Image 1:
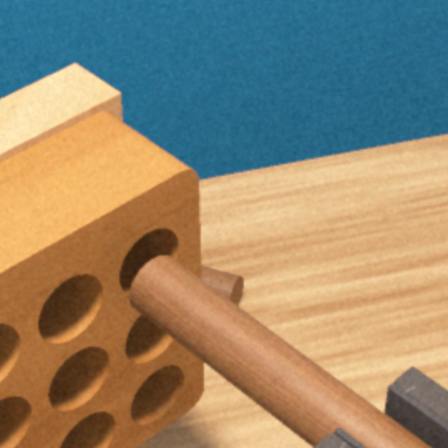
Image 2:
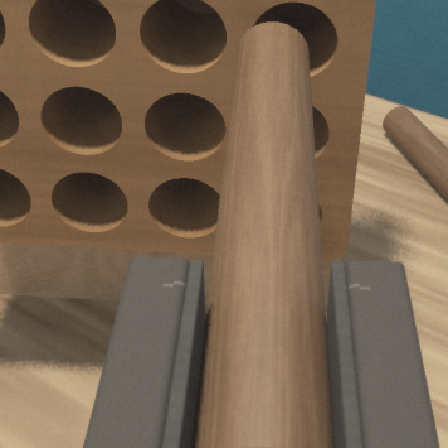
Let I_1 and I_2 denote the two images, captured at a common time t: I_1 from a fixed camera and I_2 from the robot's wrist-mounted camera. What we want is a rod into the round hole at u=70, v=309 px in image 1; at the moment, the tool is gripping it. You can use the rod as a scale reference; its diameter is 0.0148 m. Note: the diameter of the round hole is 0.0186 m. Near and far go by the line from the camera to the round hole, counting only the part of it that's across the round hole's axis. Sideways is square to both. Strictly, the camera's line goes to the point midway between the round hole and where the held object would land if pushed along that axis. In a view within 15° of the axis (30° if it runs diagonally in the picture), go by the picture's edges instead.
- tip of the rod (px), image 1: x=152, y=282
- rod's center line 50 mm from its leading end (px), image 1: x=310, y=401
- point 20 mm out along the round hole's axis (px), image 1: x=125, y=355
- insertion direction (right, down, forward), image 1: [-0.66, -0.49, 0.57]
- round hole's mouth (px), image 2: x=183, y=35
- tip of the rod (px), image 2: x=272, y=53
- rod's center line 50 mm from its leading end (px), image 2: x=268, y=237
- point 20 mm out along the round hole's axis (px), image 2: x=165, y=84
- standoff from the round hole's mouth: 6.1 mm
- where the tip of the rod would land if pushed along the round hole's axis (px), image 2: x=274, y=39
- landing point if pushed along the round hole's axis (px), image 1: x=135, y=269
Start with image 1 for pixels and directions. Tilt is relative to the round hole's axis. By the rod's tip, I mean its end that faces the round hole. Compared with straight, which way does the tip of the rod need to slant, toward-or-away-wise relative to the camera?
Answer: Away from the camera
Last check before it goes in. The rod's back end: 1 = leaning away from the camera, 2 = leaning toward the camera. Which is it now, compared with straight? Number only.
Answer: 1
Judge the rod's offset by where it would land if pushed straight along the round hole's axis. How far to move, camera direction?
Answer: 10.0 mm toward the camera.
